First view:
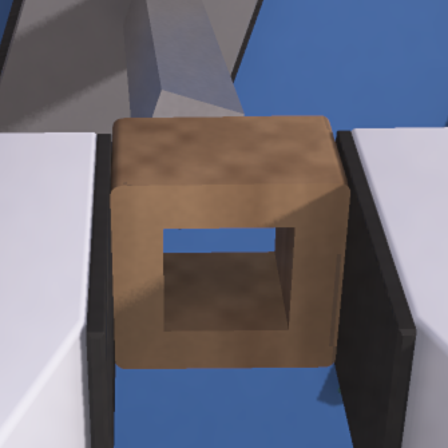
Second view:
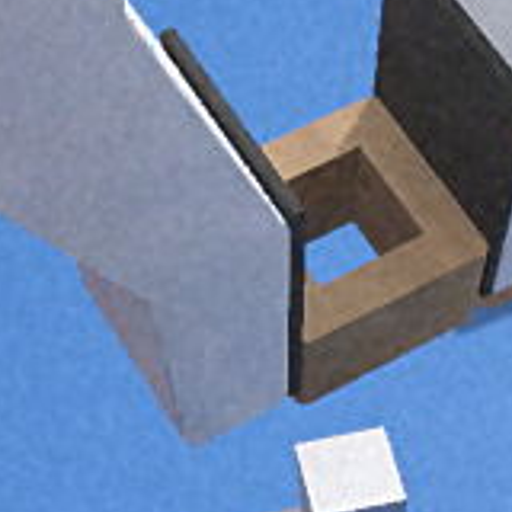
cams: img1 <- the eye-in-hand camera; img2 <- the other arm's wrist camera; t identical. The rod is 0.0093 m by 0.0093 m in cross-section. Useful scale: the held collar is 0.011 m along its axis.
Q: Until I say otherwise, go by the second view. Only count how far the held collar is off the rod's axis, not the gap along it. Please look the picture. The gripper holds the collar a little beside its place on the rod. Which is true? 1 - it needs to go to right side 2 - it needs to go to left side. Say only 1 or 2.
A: 1
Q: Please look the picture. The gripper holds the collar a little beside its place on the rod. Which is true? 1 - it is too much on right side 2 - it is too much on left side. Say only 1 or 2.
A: 2
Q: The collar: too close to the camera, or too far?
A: Too far
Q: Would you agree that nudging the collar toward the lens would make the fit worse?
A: No
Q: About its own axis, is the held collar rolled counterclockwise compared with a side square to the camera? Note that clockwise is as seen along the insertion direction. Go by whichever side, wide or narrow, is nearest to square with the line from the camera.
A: Yes
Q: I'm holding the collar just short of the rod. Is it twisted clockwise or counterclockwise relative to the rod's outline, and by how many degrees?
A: Counterclockwise, 19 degrees.
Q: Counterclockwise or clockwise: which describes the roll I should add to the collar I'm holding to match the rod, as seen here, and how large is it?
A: Clockwise, 19°.
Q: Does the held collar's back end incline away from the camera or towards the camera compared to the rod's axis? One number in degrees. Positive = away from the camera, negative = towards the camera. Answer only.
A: -10
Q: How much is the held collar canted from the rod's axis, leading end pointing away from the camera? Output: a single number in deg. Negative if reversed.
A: 10
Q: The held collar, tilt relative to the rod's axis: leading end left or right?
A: Left
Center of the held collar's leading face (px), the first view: (218, 205)
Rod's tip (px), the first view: (189, 141)
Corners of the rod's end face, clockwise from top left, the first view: (161, 89), (244, 114), (216, 191), (134, 168)
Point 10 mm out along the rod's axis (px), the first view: (197, 176)
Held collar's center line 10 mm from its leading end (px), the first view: (227, 276)
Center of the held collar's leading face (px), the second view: (334, 287)
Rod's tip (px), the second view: (349, 471)
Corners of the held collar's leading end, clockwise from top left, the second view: (194, 254), (366, 172), (475, 319), (300, 410)
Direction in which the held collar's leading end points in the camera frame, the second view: [-0.07, 0.37, 0.93]
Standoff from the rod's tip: 24 mm
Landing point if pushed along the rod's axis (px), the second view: (341, 449)
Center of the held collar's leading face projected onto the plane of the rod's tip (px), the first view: (196, 116)
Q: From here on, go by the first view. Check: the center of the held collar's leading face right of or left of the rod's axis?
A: Right
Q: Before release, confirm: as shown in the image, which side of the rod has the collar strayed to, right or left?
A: Right
